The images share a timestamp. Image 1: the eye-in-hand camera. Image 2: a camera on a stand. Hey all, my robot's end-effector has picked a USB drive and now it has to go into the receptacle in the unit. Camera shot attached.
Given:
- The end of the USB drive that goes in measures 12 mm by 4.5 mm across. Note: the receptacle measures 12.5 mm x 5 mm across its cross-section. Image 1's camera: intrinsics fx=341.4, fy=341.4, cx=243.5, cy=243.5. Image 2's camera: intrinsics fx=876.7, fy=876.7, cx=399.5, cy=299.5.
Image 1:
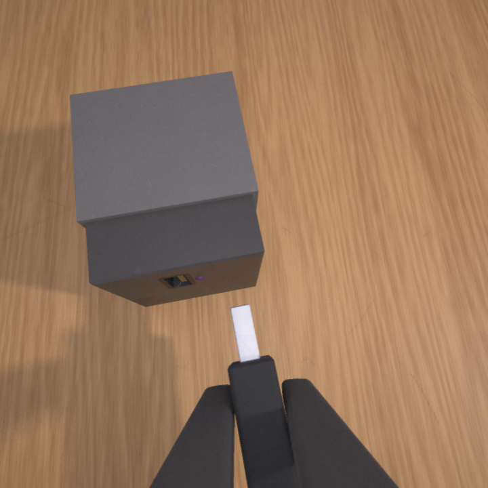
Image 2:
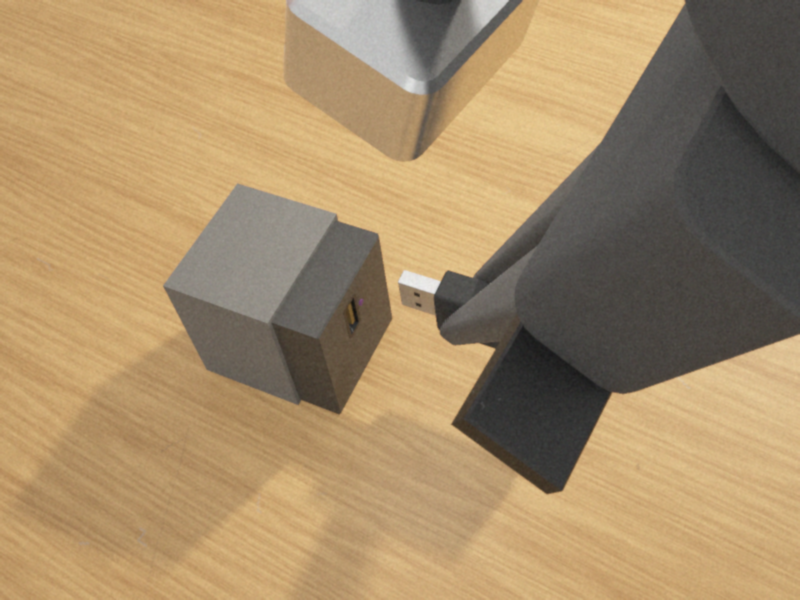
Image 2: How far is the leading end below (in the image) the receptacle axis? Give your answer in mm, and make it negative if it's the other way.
-12.2
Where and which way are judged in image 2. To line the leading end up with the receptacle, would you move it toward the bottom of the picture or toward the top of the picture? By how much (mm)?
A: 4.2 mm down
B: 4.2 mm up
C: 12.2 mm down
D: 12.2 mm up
C
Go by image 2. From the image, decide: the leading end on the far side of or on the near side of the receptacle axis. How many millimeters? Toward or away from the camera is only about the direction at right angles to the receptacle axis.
far side, 6.5 mm
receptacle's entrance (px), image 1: (178, 281)
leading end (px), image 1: (240, 308)
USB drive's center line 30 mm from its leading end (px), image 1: (267, 446)
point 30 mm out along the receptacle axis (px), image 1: (196, 413)
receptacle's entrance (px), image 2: (352, 316)
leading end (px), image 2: (402, 287)
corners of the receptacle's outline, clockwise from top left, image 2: (353, 297), (358, 321), (351, 335), (345, 310)
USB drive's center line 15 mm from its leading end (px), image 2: (451, 303)
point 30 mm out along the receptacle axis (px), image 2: (451, 350)
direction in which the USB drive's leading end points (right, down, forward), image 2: [-0.91, -0.29, 0.30]
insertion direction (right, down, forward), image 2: [-0.91, -0.30, 0.30]
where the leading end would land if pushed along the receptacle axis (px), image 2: (373, 278)
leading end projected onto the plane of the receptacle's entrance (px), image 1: (233, 271)
